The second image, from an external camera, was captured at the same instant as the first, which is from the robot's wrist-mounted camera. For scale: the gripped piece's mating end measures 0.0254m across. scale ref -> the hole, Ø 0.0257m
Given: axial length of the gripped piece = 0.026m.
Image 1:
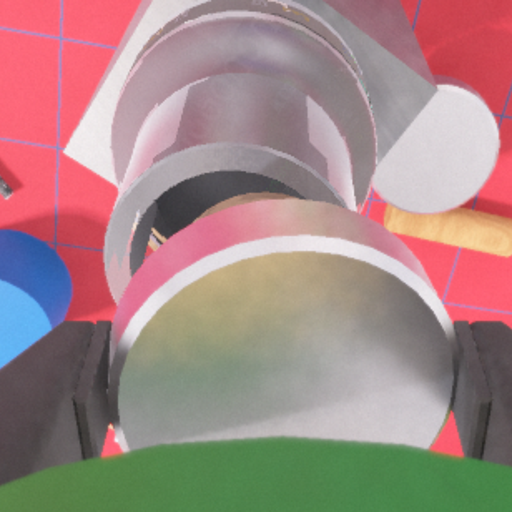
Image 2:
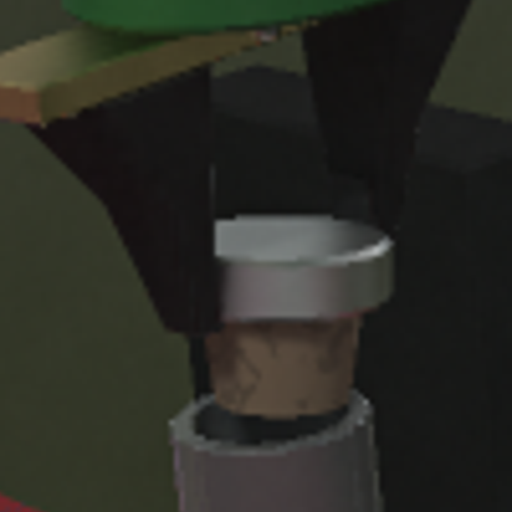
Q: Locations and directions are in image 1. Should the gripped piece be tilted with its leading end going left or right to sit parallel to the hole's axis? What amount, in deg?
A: right, 7°
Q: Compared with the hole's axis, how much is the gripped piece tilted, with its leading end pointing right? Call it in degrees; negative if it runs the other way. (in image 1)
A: -7
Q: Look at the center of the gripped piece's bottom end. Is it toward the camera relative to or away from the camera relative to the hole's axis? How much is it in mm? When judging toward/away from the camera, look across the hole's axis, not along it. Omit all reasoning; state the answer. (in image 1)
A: 0 mm
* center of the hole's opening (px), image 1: (233, 269)
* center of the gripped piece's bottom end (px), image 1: (260, 275)
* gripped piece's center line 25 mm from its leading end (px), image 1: (287, 395)
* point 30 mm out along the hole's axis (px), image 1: (220, 417)
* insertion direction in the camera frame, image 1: [0.00, -0.59, 0.80]
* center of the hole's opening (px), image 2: (270, 414)
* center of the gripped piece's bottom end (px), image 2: (282, 398)
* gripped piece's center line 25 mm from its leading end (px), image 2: (280, 244)
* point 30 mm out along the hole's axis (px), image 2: (249, 234)
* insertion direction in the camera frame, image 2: [0.11, 0.98, 0.14]
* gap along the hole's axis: 2 mm
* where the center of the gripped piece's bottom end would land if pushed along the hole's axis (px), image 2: (283, 408)
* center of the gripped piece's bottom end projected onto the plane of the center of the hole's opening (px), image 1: (260, 269)
